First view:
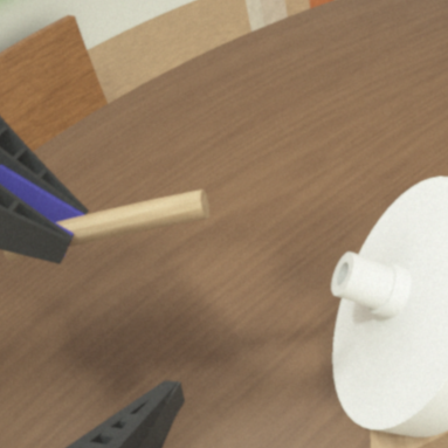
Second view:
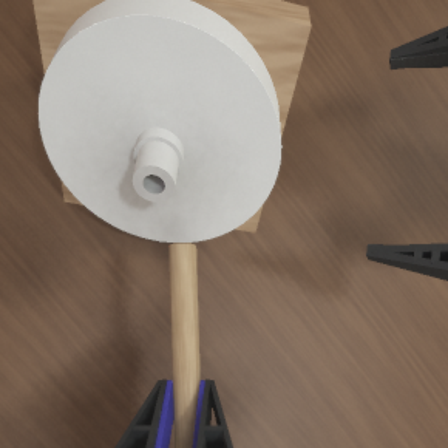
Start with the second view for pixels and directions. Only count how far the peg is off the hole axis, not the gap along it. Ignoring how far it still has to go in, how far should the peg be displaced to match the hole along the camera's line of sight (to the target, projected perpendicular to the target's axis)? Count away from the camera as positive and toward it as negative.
+25.6 mm

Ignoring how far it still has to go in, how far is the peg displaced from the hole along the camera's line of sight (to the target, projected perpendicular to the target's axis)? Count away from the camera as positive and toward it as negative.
-25.6 mm

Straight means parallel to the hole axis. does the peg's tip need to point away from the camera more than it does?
yes

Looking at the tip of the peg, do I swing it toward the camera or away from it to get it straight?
Away

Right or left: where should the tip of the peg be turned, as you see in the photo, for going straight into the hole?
right

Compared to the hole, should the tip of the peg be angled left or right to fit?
Right.

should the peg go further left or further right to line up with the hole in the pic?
further left

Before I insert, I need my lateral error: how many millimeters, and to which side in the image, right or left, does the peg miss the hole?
14.2 mm, right
